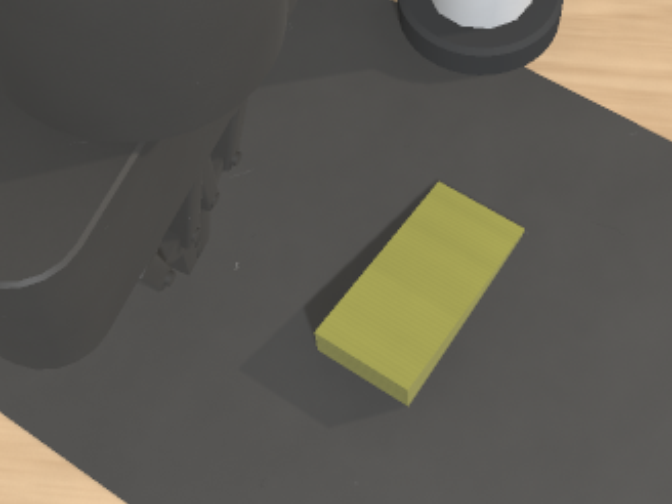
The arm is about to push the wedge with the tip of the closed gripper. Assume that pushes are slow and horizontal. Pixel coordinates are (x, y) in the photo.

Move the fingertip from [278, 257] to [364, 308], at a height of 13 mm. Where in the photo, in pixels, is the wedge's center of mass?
[409, 304]

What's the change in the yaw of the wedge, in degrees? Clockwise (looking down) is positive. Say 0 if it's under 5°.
-17
